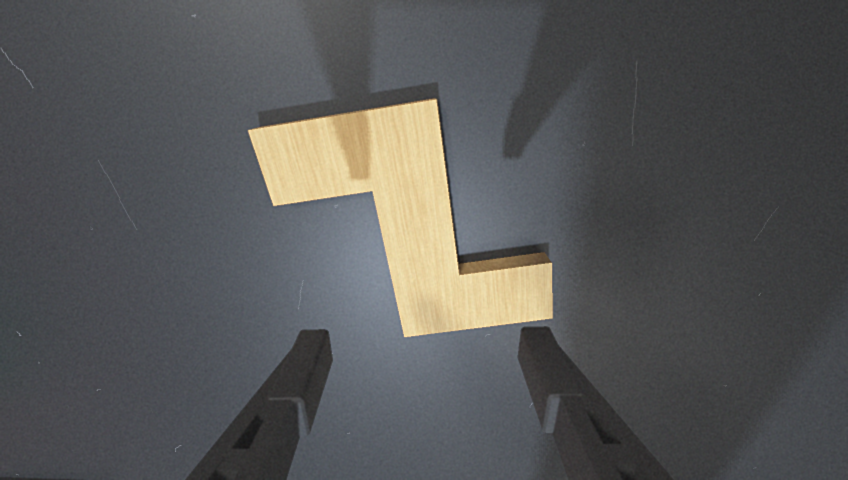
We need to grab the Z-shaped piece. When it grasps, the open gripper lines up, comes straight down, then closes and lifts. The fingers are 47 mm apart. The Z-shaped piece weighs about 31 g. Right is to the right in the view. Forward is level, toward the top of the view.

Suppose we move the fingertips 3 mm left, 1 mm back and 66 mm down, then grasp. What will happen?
It's held firmly, and lifts cleanly.

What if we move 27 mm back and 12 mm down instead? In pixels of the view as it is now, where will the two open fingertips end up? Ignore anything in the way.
(349, 388) and (499, 386)

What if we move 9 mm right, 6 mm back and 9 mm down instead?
(371, 339) and (538, 337)

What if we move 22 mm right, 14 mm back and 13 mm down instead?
(420, 353) and (577, 351)

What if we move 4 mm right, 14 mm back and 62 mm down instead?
(377, 272) and (488, 271)

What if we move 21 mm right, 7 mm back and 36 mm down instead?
(417, 291) and (550, 289)

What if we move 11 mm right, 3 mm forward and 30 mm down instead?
(384, 274) and (529, 272)

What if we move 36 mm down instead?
(355, 274) and (492, 272)

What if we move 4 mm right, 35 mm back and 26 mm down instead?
(369, 371) and (500, 370)
